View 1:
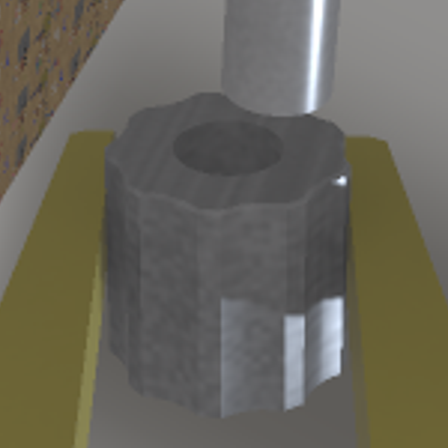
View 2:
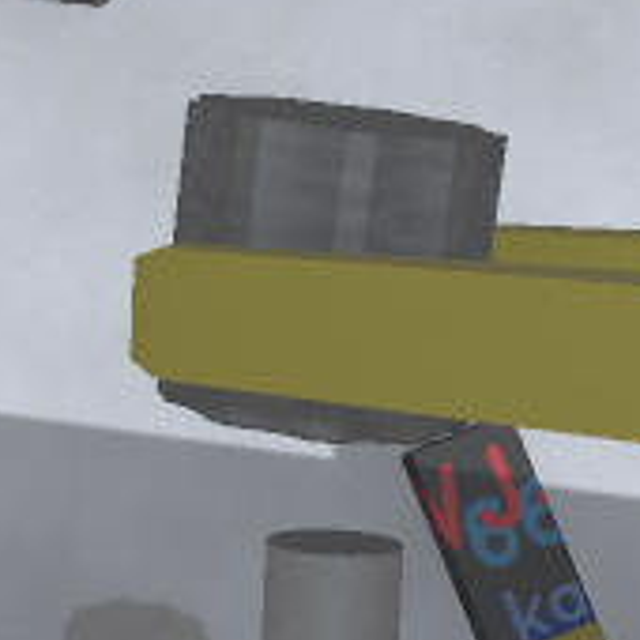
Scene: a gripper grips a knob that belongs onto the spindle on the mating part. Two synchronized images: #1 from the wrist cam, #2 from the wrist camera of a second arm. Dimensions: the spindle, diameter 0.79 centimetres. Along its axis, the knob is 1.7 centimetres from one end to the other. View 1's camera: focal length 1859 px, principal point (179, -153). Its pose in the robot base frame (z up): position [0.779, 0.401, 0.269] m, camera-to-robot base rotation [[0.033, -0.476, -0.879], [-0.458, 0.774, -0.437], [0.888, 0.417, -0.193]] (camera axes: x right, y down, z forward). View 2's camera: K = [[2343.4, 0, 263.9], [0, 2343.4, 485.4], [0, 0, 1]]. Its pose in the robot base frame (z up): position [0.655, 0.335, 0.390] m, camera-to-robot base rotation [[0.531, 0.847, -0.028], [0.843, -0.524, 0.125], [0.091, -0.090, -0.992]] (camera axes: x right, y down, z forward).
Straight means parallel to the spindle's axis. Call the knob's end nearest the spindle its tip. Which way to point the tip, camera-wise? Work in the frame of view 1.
Toward the camera.

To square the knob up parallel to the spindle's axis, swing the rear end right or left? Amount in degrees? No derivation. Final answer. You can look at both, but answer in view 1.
3° left

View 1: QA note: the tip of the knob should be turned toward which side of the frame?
Right

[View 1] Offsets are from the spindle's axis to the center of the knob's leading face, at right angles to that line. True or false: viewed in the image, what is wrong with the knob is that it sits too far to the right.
False

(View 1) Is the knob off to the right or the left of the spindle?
It's off to the left.

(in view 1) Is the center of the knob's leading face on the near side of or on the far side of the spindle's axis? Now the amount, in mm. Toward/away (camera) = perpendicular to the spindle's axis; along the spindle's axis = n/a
2 mm to the far side

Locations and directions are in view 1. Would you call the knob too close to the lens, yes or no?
No

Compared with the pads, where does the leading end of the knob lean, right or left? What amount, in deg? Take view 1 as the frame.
1° left
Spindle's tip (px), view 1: (276, 85)
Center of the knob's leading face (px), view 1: (228, 147)
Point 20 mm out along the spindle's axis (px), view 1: (261, 310)
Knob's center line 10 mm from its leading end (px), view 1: (228, 264)
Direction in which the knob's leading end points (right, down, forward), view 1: [-0.01, -0.94, -0.34]
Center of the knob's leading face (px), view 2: (311, 408)
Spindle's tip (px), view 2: (334, 542)
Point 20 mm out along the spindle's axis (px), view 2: (351, 191)
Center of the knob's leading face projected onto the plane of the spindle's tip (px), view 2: (305, 529)
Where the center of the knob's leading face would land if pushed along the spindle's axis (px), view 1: (233, 64)
